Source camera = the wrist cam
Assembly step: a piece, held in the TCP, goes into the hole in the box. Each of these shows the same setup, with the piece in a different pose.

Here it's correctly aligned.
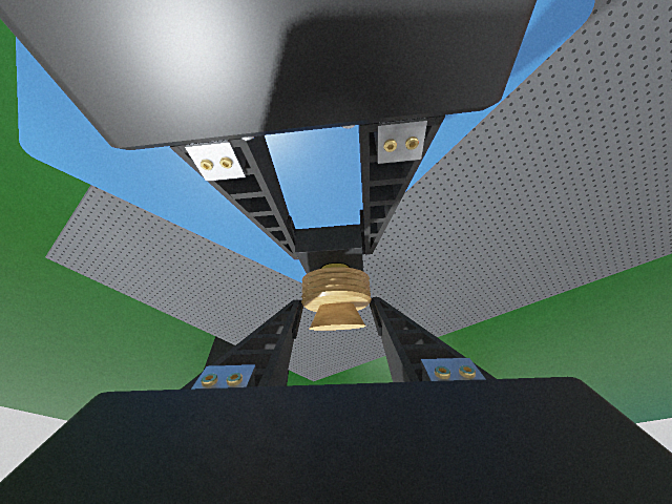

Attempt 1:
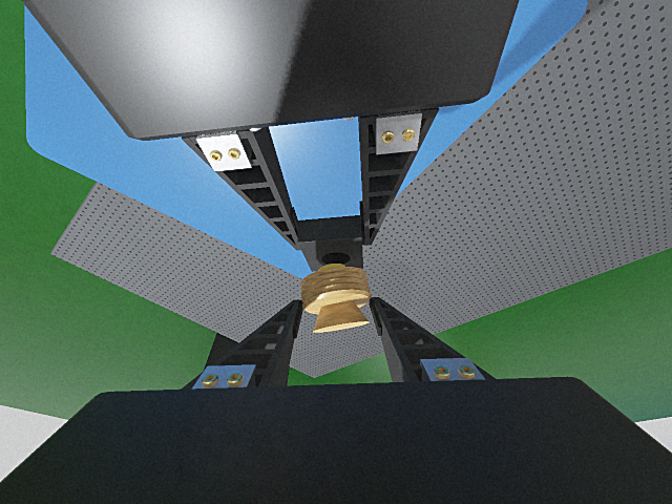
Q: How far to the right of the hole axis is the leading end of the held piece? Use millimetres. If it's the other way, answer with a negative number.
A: -2.9
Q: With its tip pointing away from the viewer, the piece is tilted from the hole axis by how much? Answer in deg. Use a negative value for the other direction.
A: +0.3
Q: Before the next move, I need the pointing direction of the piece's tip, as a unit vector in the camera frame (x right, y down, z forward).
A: [-0.15, -0.88, 0.45]

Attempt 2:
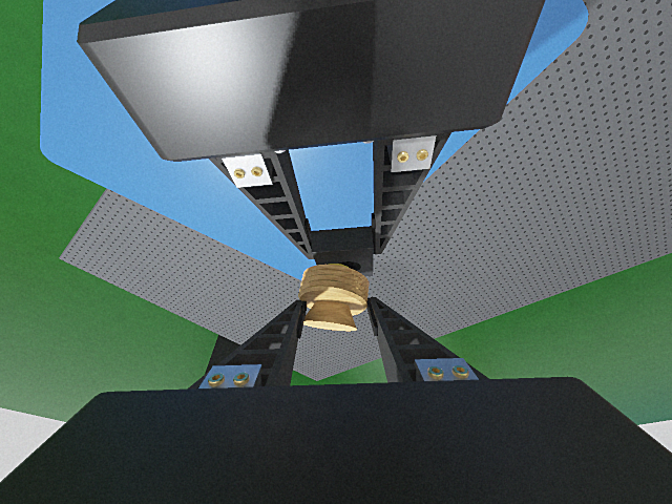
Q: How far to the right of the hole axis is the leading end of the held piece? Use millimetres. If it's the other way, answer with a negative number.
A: -6.4
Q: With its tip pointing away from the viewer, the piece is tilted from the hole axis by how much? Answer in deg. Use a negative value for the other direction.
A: +4.9
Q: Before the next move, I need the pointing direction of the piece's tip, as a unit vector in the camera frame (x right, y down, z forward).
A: [0.15, -0.84, 0.52]

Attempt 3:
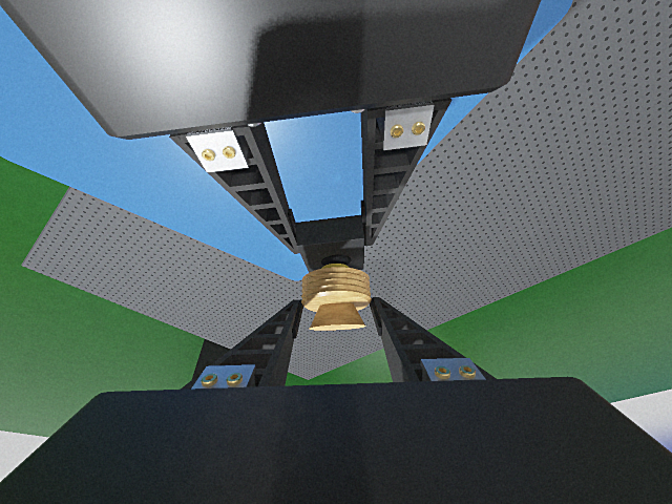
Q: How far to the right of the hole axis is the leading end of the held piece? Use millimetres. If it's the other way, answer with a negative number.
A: -1.0
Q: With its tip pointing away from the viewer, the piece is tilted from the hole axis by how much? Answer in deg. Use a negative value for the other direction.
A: +0.5
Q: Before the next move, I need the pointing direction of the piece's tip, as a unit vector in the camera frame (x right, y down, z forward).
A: [-0.03, -0.89, 0.45]

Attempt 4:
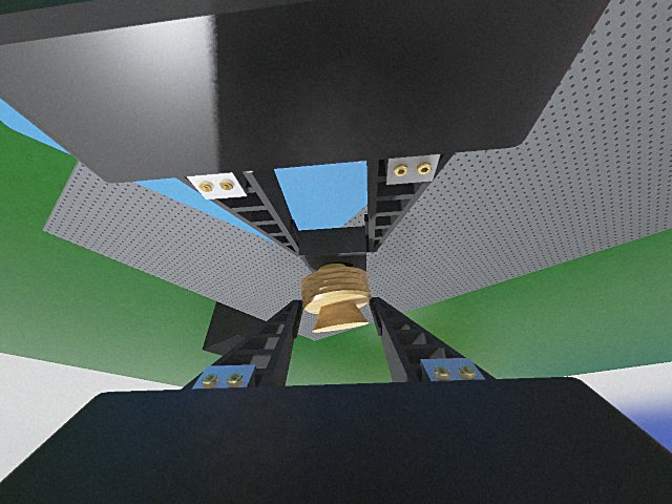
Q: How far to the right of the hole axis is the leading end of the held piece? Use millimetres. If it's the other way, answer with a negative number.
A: -4.0
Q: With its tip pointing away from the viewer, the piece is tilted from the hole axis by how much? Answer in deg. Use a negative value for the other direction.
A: +8.6
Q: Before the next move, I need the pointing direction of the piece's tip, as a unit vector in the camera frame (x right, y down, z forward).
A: [-0.13, -0.89, 0.44]
